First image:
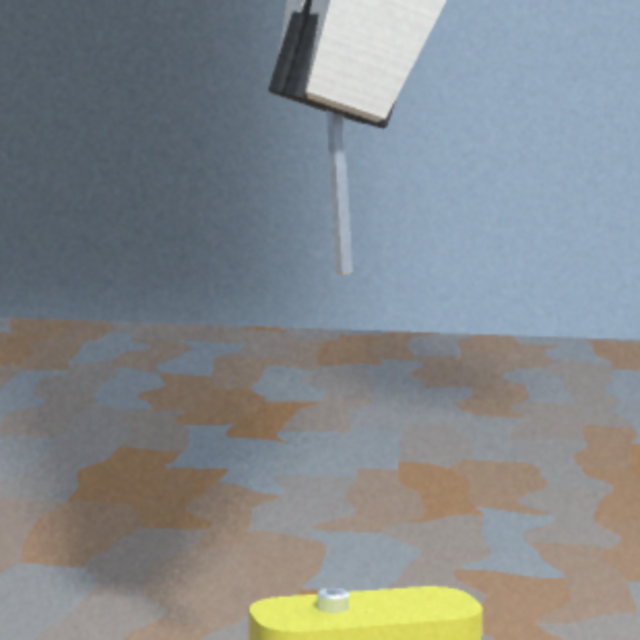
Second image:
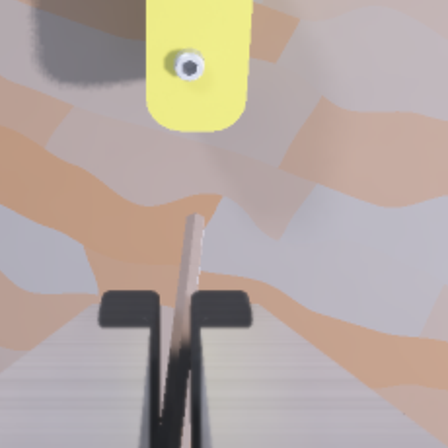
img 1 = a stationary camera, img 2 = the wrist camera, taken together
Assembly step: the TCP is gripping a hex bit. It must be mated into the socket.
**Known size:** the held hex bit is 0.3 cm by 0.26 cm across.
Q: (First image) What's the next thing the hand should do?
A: Swing the hex bit's tail end 5 deg to the right and 3 deg toward the viewer, pivoting on its tip. Move the hex bit 0.7 mm to the left. Then push it straight in.
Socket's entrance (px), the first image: x=333, y=592
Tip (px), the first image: x=344, y=273
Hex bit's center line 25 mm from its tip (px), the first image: x=336, y=129
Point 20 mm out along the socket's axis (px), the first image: x=335, y=484
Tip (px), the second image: x=195, y=220
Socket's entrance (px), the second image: x=189, y=68
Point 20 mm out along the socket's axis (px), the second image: x=190, y=113
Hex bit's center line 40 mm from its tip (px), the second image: x=173, y=409
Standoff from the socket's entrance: 58.0 mm
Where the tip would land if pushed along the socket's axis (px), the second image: x=190, y=65
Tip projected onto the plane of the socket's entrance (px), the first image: x=336, y=592
